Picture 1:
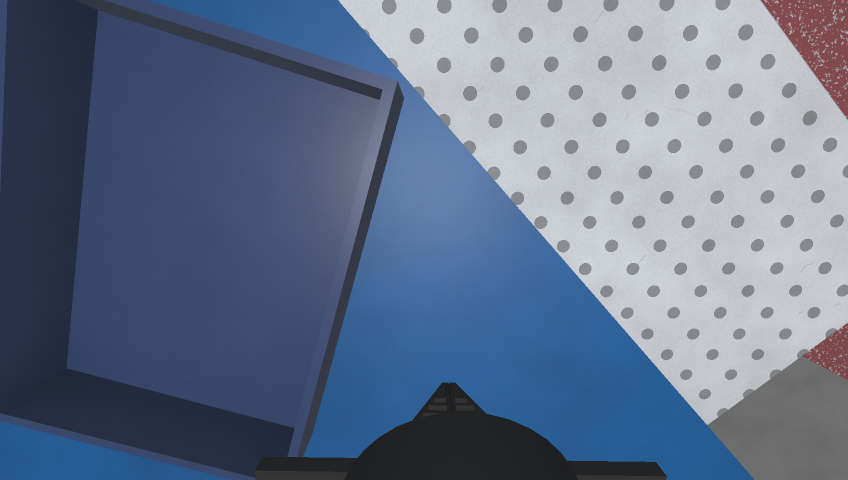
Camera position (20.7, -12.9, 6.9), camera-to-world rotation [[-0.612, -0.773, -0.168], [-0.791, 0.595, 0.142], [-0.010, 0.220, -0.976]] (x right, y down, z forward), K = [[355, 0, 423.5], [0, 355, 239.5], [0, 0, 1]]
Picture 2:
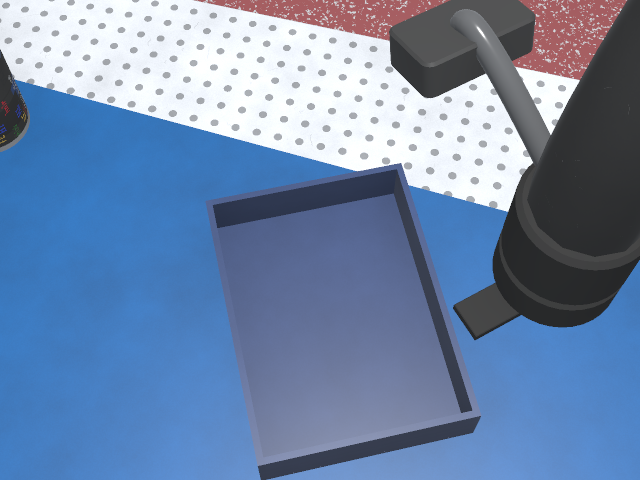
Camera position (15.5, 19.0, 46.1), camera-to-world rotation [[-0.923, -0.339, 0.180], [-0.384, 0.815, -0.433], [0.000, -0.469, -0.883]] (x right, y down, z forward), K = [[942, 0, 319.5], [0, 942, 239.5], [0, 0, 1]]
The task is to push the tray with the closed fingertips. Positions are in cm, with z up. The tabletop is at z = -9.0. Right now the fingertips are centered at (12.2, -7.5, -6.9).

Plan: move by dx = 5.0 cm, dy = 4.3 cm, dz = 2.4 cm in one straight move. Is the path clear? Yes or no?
Yes
